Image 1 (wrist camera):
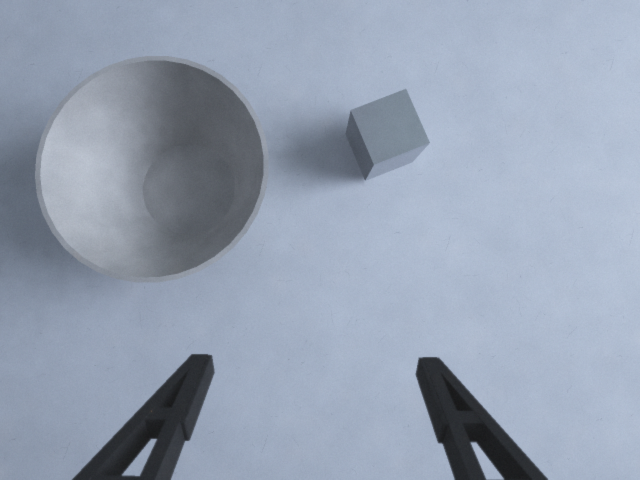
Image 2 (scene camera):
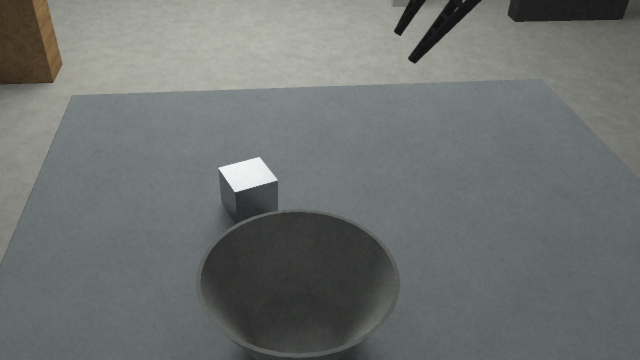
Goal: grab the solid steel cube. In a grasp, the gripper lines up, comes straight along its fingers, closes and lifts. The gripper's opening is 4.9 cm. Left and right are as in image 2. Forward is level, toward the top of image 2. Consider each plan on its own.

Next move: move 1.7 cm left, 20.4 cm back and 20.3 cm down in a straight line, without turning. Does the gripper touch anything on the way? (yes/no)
yes

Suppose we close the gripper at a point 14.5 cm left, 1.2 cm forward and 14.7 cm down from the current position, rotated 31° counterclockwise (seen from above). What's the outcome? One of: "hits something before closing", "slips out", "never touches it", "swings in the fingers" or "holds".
never touches it

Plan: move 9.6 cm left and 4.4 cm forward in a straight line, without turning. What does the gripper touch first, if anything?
Nothing
